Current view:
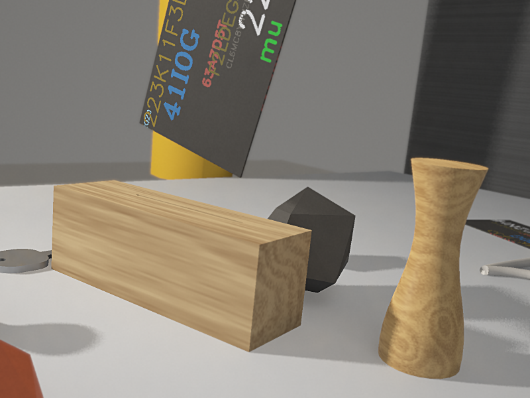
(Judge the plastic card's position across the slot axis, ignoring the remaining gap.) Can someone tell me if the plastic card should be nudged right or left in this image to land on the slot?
It should be nudged right.
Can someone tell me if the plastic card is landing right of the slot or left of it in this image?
It's landing left of it.
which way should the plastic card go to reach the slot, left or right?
right
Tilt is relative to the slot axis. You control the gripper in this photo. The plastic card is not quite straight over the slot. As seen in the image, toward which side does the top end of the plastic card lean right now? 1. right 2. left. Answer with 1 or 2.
1
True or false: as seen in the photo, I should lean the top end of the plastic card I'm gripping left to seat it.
True
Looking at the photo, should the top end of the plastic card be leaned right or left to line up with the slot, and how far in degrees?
Left, 11°
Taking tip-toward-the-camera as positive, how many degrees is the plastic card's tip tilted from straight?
-9 degrees
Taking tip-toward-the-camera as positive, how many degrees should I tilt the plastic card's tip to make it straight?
9 degrees
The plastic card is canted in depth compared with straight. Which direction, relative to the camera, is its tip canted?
Away from the camera
